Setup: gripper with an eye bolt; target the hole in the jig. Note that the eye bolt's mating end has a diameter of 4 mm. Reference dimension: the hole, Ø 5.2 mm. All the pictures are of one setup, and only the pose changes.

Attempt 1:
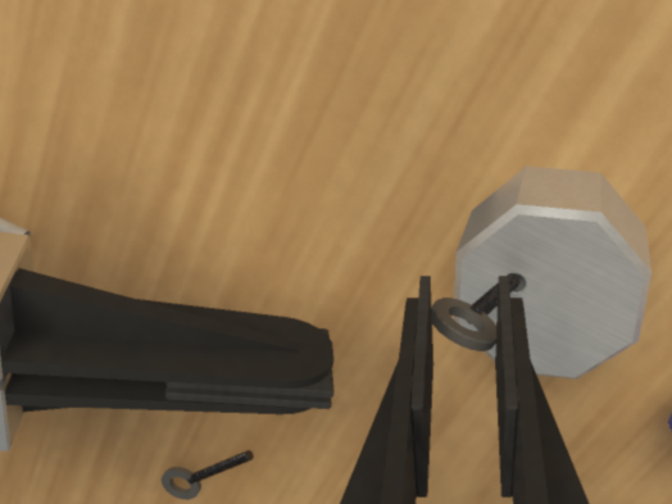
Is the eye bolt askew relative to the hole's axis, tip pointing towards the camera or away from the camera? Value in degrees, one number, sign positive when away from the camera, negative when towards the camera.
10

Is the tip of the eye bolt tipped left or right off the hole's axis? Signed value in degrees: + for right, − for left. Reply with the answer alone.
13

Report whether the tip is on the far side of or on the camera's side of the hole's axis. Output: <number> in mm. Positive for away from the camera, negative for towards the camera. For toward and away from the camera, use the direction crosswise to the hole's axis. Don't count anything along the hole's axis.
-2.4

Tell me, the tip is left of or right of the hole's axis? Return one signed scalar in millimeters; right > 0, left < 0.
-0.8
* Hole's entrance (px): [515, 283]
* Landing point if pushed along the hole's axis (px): [513, 274]
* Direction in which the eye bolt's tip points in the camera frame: [0.33, -0.32, 0.89]

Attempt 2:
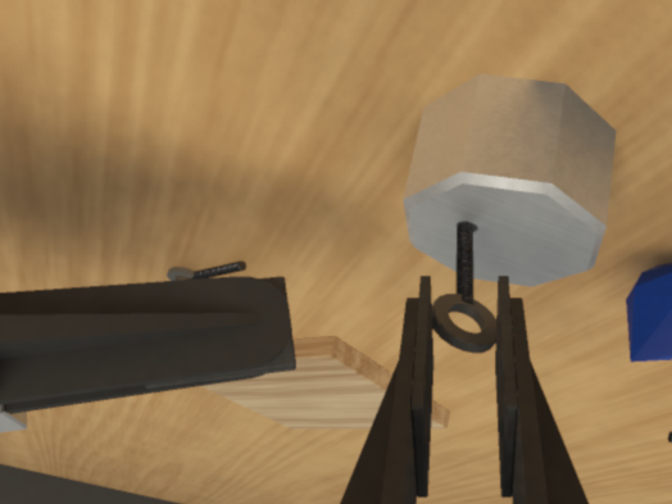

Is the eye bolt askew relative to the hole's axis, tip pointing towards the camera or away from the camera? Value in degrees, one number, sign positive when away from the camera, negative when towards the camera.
27

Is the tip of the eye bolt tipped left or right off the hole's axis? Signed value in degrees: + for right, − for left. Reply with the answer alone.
-6

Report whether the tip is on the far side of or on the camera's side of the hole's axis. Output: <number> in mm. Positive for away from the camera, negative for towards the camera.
-2.4

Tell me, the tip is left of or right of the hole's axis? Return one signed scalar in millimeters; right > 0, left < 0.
-0.5
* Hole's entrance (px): [466, 228]
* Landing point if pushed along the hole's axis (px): [465, 222]
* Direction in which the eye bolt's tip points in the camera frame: [0.00, -0.66, 0.75]
